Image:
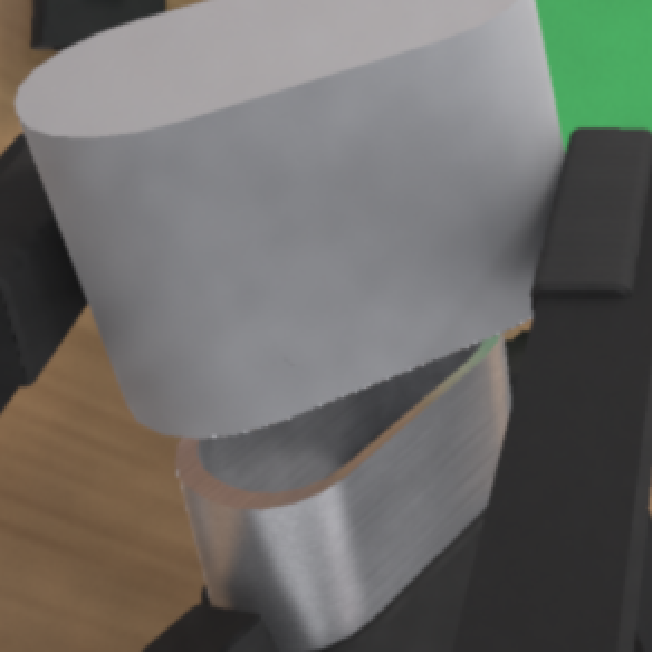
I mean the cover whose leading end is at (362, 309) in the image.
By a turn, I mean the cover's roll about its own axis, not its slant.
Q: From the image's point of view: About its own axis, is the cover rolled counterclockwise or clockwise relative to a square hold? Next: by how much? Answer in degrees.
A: 30.0° counterclockwise

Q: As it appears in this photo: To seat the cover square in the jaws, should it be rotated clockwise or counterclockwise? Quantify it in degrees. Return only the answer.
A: 30.0° clockwise
